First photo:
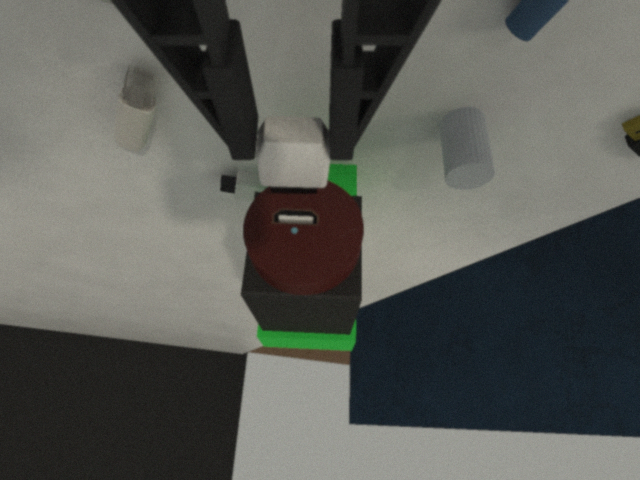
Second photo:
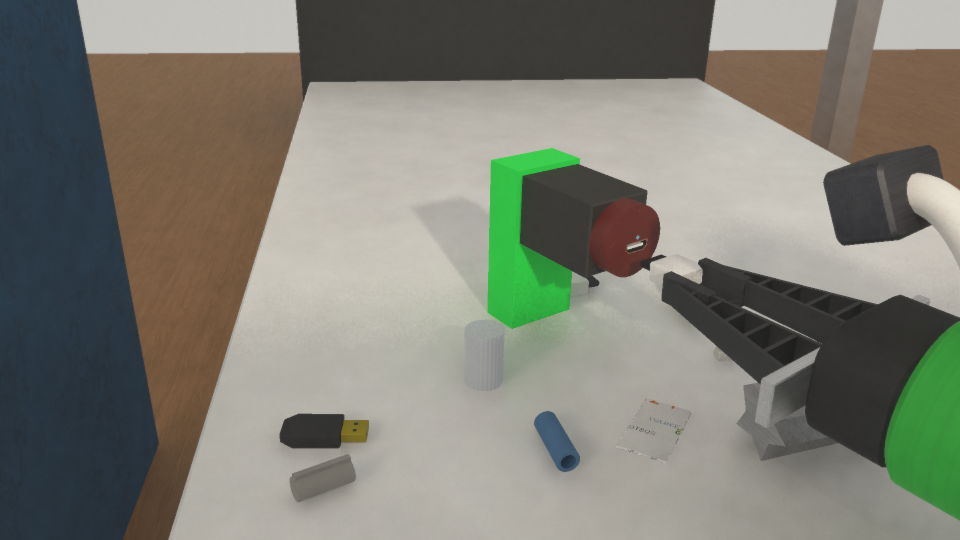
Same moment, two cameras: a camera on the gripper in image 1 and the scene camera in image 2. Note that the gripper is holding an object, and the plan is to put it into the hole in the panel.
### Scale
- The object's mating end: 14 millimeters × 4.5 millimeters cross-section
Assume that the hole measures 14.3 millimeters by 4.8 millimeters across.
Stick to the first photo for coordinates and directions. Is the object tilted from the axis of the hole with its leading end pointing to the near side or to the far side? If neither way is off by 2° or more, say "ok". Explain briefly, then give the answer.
If it were straight, the object would be seen about 33° from end-on
It's seen about 29° from end-on
Its tail end leans 33 - 29 = 4° to the near side, so its leading end points to the far side
Answer: far side
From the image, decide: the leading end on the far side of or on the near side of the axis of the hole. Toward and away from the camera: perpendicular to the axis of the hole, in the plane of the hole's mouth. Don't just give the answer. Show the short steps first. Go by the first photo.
The first photo: leading end at (294, 187), hole at (295, 216)
The second photo: leading end at (650, 261), hole at (636, 246)
Let g be the gap along the axis, d the offset away from the first photo's camera, and s the offset to the right in the first photo
s ≈ 0.6 mm
In the first photo it looks 9.1 mm out along the axis: 0.48 g + 0.87 d = 9.1
In the second photo it looks 9.7 mm out along the axis: 0.78 g + 0.39 d - 0.48 s = 9.7
Solving: g = 10.5 mm, d = 4.7 mm
Answer: far side
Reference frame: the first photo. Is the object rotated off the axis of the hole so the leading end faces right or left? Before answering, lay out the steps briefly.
Leading end at (294, 187)
20 mm back along its center line: (293, 149)
If it were straight, that would be at (289, 145)
The difference has a component of 3.7 px right
At about 3.8 px/mm, that's 3.7 / 3.8 = 1.0 mm
Its tail end leans asin(1.0 / 20) = 3° that way, so its leading end points left
Answer: left
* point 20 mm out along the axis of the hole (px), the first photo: (291, 182)
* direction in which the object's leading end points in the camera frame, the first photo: [-0.06, 0.37, 0.93]
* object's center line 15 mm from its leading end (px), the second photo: (671, 270)
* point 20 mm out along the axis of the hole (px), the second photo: (665, 259)
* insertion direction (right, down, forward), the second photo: [-0.58, -0.35, 0.74]
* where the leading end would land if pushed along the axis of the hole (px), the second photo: (635, 254)
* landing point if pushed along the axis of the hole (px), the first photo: (296, 204)
